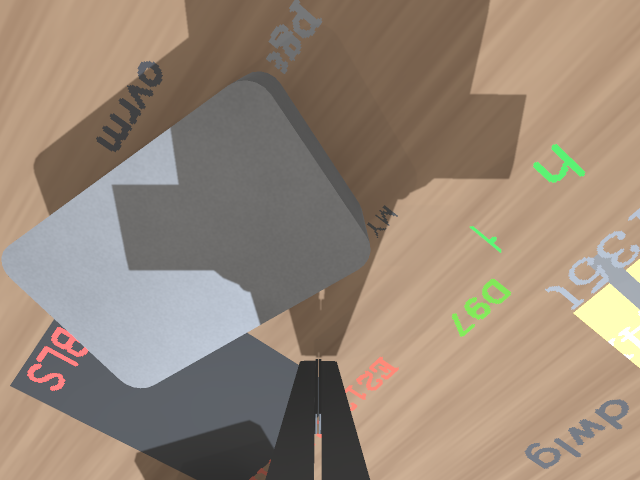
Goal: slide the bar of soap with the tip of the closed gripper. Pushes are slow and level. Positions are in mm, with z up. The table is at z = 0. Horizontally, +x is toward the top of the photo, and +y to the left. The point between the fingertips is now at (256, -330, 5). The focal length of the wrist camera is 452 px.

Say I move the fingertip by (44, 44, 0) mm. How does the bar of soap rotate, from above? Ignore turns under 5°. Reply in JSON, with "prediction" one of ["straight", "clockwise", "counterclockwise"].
{"prediction": "clockwise"}
